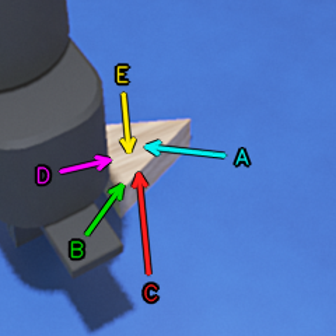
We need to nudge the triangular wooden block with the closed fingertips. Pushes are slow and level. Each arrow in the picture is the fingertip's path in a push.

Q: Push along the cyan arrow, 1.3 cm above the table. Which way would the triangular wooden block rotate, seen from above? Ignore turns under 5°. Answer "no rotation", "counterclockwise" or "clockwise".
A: counterclockwise
